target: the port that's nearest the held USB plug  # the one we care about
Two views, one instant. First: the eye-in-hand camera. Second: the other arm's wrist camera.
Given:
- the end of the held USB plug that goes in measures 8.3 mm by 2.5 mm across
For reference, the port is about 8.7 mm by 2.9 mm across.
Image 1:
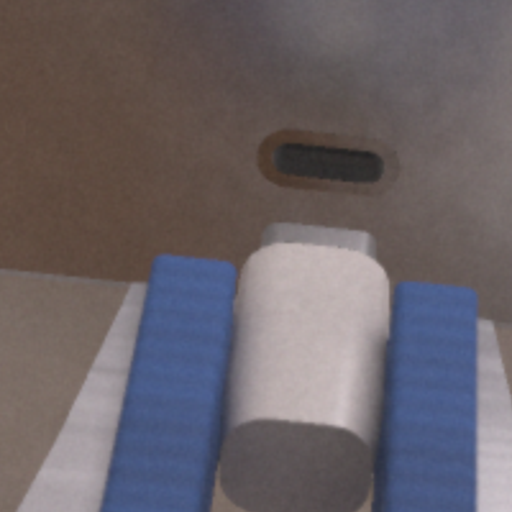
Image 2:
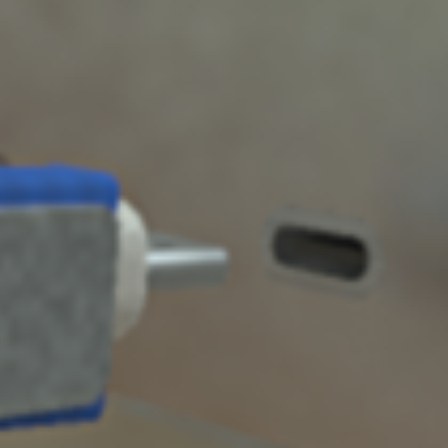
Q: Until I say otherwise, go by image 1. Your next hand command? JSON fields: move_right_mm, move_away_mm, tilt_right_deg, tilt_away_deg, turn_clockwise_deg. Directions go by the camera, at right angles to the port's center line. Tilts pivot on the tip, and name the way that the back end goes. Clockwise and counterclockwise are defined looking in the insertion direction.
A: {"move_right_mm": 0.1, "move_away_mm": 0.0, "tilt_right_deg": 0, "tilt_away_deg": 0, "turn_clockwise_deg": 0}
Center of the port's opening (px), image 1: (328, 162)
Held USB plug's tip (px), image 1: (319, 239)
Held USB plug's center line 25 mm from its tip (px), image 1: (298, 448)
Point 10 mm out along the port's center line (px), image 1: (321, 232)
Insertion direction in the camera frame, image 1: [0.00, -0.60, 0.80]
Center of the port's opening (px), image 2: (319, 252)
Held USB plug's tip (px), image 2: (184, 258)
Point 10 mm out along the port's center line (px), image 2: (198, 258)
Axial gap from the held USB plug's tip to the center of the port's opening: 11 mm
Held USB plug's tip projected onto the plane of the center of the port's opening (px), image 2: (319, 252)
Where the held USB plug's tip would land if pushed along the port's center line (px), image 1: (327, 162)
